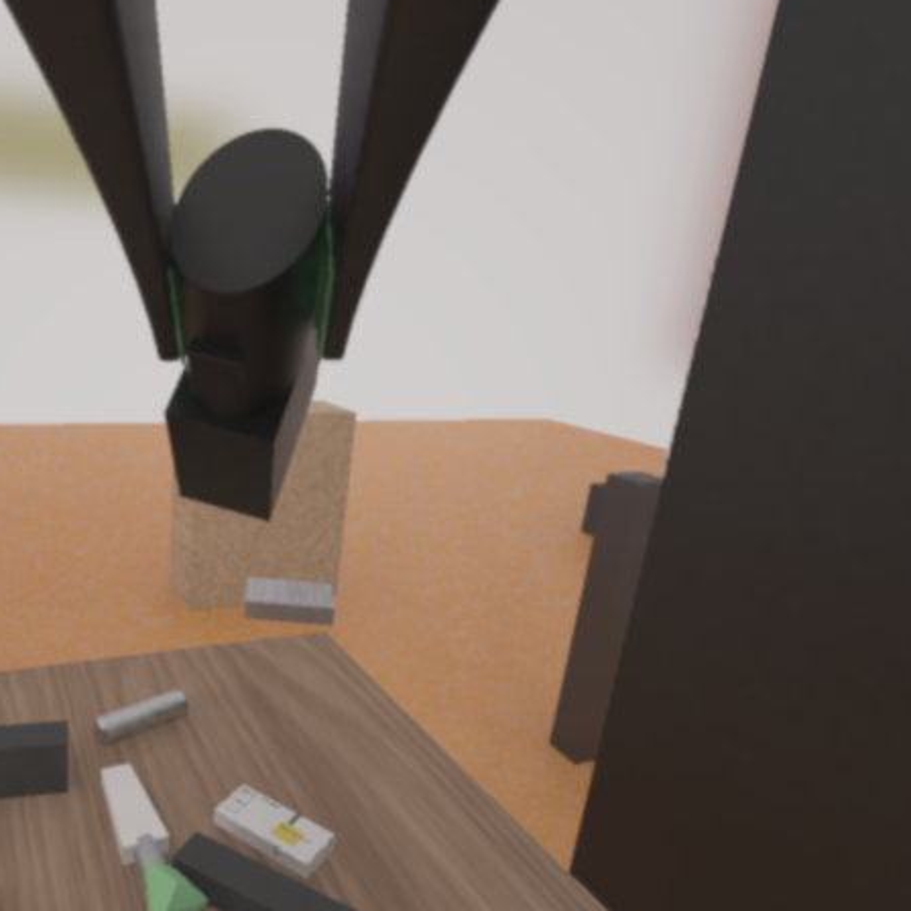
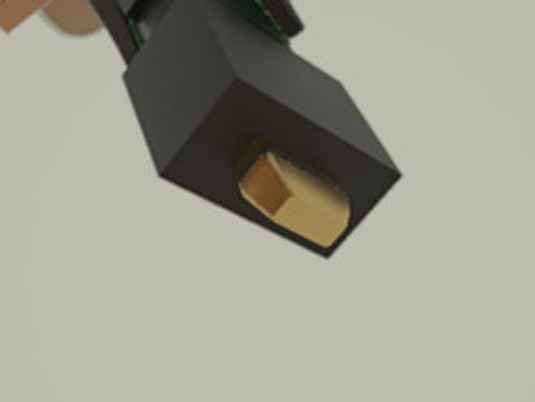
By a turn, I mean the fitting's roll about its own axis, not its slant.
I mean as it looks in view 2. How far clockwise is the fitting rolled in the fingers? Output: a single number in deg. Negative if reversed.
-18

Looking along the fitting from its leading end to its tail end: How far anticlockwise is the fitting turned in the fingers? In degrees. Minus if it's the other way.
18

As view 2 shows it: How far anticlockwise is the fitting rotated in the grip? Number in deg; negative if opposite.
18

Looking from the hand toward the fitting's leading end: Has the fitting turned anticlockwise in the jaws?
No
